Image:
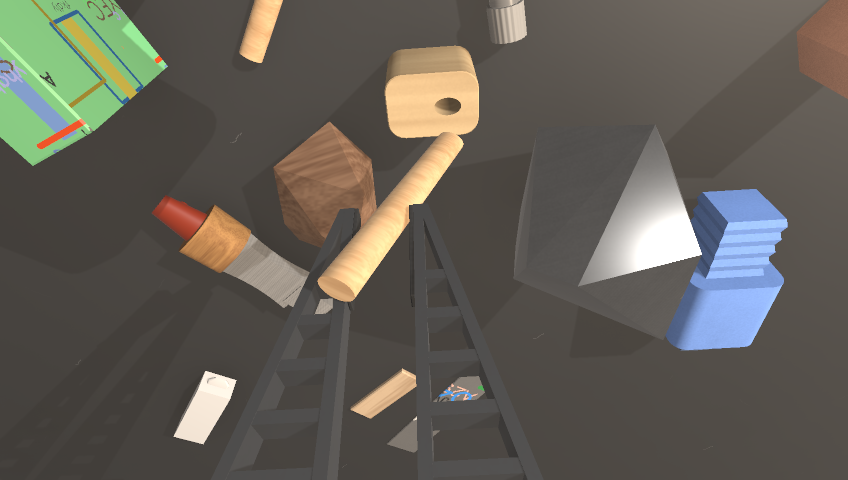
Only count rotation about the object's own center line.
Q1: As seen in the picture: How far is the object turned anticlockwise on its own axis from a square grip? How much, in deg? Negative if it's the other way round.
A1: -19
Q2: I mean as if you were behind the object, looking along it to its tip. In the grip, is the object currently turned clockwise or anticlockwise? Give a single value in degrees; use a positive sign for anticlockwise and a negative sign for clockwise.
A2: -19
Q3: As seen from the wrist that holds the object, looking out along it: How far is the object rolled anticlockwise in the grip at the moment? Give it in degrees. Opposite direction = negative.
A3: -19
